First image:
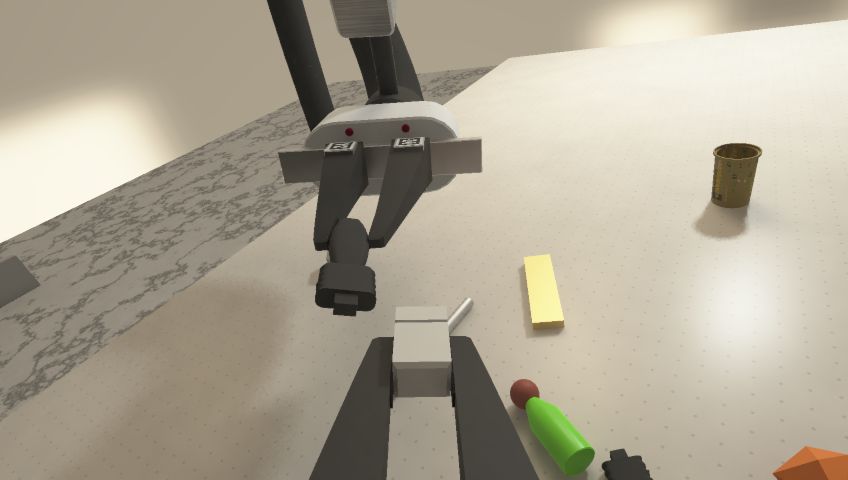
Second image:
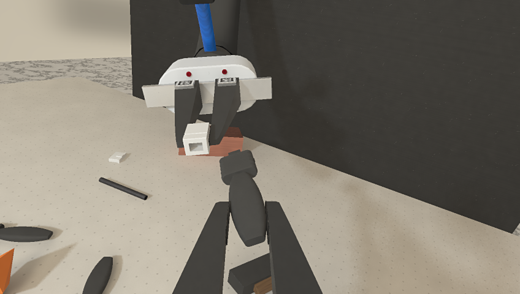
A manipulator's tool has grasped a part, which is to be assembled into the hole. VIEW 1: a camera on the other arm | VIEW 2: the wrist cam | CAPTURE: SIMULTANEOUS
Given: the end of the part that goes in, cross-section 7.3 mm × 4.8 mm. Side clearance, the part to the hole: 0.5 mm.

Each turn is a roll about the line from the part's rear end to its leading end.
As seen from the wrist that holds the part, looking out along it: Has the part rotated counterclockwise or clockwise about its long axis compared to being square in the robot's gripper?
counterclockwise

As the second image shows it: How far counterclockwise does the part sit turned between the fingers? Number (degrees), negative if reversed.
15.1

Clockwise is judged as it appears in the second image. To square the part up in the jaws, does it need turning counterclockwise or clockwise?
clockwise

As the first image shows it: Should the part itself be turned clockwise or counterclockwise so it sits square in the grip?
counterclockwise

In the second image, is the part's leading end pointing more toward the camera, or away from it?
away
